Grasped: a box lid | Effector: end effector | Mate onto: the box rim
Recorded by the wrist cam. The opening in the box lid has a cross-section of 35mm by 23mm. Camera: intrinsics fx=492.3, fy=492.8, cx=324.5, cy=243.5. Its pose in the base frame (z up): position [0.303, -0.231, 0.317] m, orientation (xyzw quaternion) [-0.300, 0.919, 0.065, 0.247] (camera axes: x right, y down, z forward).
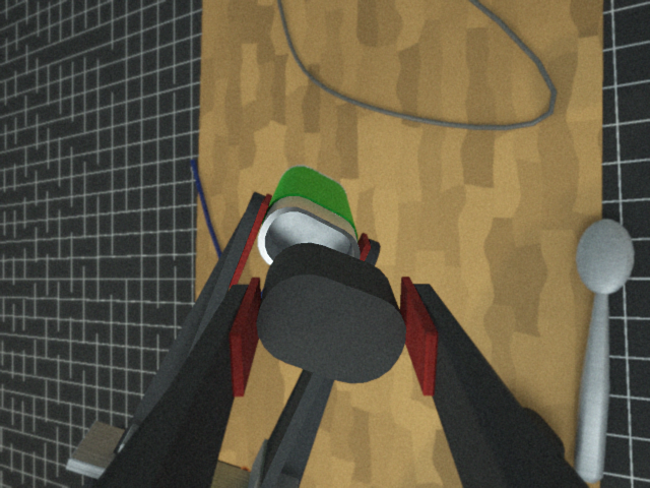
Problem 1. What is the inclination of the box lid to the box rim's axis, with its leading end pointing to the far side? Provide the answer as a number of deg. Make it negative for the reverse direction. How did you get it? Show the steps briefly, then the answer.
Leading end at x=328, y=292
20 mm back along its center line: x=331, y=326
If it were straight, that would be at x=330, y=322
The difference has a component of 3.5 px to the far side
At about 3.6 px/mm, that's 3.5 / 3.6 = 1.0 mm
Its tail end leans asin(1.0 / 20) = 3° that way, so its leading end points to the near side
Answer: -3
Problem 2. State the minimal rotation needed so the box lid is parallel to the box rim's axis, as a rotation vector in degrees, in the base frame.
[1, 2, 1]
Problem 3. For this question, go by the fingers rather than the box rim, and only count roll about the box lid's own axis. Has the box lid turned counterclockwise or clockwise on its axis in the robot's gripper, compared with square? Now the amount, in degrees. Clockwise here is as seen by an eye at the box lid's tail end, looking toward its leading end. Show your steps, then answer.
Across its leading end, its midline runs from x=268, y=269 to x=386, y=313
Square in the fingers, that would run from x=264, y=292 to x=393, y=291
So it's rolled about 23° clockwise
Answer: Clockwise, 23°
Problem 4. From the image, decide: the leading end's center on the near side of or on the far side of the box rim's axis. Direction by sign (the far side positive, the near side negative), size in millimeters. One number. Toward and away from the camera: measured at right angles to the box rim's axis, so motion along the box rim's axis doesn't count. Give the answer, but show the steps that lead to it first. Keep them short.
Leading end at x=328, y=292, box rim at x=309, y=249
Gap along the axis ≈ 21.4 mm
Pushed straight on, it lands at x=327, y=267
Its miss has a component of 18.1 px to the far side
Scale that way ≈ 2.87 px/mm
Offset = 18.1 / 2.87 = 6.3 mm
Answer: 6.3
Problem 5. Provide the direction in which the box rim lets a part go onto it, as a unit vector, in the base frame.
[0.58, 0.02, -0.82]
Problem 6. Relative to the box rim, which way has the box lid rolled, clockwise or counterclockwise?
Counterclockwise
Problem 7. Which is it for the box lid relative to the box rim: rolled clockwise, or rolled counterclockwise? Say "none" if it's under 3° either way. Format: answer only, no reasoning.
Counterclockwise
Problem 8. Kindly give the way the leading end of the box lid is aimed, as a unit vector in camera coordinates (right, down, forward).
[-0.03, -0.34, 0.94]
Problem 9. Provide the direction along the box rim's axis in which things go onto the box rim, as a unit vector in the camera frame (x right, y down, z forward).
[-0.01, -0.29, 0.96]
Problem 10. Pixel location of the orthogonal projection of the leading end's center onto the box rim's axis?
x=308, y=271
